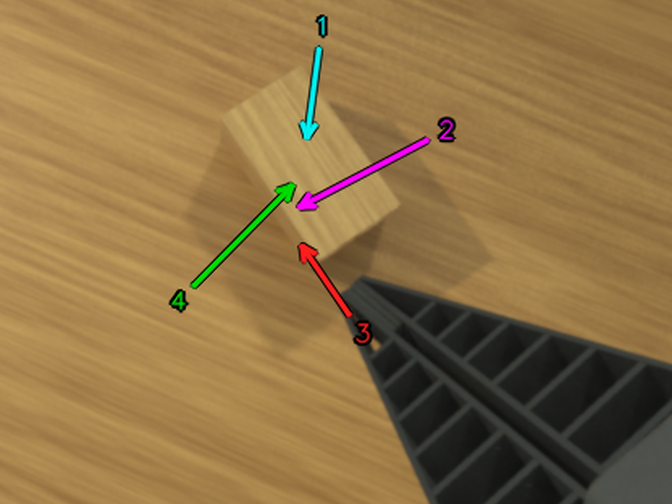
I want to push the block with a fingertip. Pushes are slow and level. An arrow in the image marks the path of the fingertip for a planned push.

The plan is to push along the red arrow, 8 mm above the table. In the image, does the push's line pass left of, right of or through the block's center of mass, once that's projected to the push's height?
Left of it

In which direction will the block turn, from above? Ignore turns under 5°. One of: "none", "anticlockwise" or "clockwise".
clockwise
